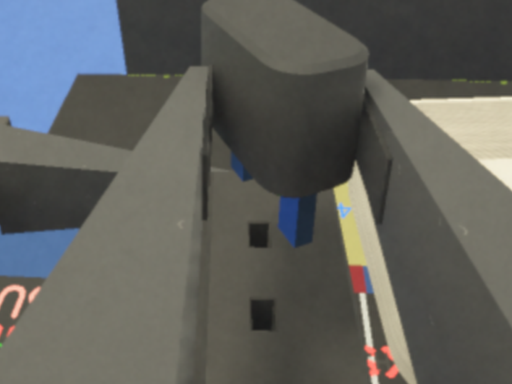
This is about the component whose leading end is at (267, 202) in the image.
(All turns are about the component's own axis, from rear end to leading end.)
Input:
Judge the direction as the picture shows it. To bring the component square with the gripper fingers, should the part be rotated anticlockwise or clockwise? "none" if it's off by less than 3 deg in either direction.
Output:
Clockwise
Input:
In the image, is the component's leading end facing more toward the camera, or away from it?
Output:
Away
